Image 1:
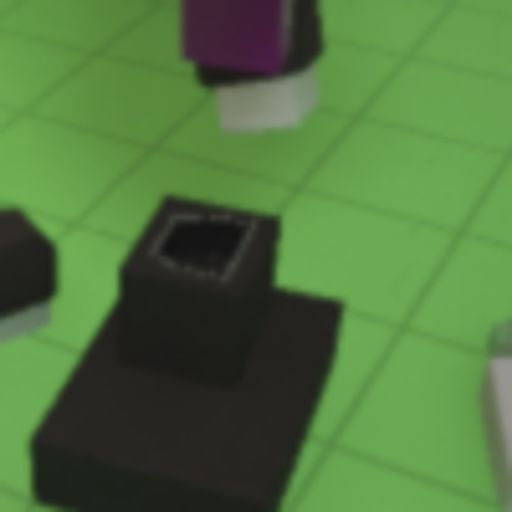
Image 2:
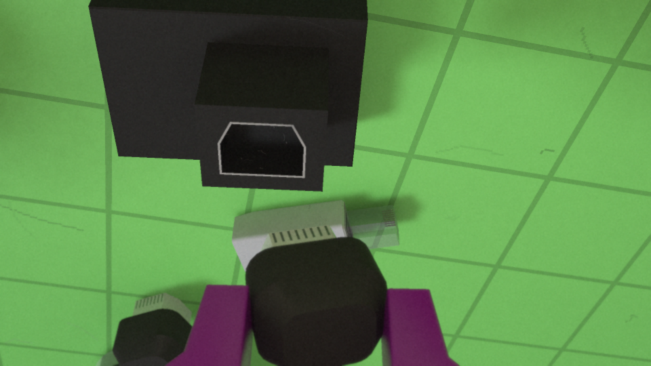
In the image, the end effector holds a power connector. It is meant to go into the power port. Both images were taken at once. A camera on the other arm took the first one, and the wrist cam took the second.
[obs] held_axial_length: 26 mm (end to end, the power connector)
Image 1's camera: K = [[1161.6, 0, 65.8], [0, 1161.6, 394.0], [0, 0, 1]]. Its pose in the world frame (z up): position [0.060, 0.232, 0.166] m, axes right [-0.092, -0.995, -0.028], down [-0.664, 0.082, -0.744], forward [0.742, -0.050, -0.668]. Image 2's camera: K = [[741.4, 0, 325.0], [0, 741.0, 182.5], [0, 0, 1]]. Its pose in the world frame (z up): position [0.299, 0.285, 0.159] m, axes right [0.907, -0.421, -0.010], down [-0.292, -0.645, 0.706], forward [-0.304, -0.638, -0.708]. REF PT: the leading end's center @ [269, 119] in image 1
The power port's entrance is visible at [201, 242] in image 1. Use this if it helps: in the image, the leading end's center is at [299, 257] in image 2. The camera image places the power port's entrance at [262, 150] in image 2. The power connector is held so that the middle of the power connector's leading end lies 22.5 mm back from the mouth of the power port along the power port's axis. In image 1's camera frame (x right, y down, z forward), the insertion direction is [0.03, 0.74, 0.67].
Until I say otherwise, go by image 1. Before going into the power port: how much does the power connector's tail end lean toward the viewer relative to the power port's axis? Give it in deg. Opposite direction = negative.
-17

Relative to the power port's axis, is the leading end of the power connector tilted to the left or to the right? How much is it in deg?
Right, 13 degrees

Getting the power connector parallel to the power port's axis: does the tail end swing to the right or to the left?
Right

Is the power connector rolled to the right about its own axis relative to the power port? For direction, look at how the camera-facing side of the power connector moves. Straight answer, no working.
Yes

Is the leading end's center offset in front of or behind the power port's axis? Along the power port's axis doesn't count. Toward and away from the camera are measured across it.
Behind

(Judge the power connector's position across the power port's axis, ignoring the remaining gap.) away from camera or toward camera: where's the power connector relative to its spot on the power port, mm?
away from camera, 6.9 mm
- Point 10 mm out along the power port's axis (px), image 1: [204, 197]
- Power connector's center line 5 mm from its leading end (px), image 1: [265, 91]
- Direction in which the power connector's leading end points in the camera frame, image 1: [0.20, 0.90, 0.38]
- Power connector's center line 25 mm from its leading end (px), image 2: [329, 335]
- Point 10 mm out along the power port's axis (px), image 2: [258, 183]
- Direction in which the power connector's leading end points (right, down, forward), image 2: [-0.23, -0.46, 0.85]
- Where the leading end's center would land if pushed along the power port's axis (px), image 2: [303, 179]
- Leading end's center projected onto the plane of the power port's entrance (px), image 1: [258, 225]

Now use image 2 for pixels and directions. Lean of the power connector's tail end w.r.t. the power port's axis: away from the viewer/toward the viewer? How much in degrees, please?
Toward, 18 degrees
